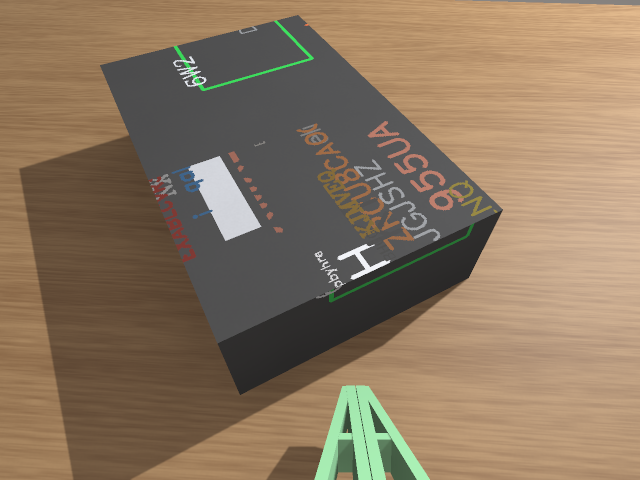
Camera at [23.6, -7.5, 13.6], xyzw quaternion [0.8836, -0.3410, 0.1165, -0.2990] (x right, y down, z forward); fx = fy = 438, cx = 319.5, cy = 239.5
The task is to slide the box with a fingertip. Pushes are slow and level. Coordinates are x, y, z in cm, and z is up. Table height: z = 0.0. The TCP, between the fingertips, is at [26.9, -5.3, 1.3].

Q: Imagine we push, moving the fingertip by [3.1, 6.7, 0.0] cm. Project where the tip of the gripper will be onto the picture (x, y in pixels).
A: [287, 206]

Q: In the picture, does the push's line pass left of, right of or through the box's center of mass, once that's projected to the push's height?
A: Through it

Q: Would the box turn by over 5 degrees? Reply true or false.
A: false

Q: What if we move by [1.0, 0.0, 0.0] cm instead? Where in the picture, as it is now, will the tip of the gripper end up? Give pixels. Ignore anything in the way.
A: [379, 374]

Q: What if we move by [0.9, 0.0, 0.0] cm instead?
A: [377, 377]

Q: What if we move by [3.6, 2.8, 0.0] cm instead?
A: [370, 263]

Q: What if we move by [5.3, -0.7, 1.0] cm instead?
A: [500, 285]
